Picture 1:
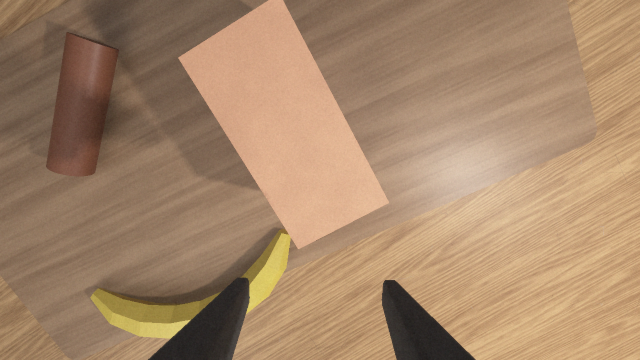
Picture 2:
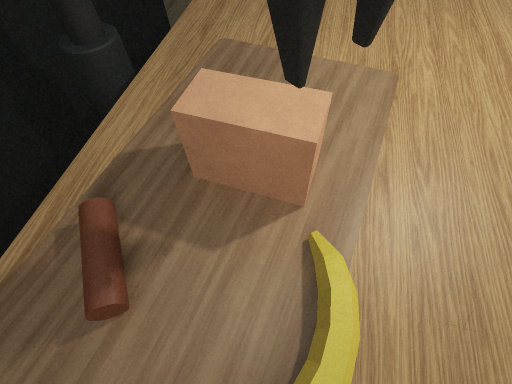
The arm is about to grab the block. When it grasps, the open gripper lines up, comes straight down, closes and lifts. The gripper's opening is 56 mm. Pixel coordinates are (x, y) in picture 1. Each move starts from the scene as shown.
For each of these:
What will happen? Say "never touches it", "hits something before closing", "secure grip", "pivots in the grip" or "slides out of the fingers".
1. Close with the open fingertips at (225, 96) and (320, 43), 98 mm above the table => never touches it
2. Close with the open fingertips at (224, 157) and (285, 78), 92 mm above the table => hits something before closing
